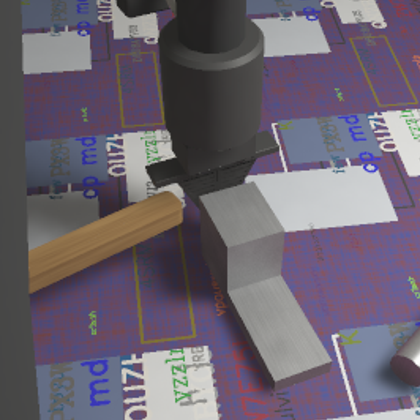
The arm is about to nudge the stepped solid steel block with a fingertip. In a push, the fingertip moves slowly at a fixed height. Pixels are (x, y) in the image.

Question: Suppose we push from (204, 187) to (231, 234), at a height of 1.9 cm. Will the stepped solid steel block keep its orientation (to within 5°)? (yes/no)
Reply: yes
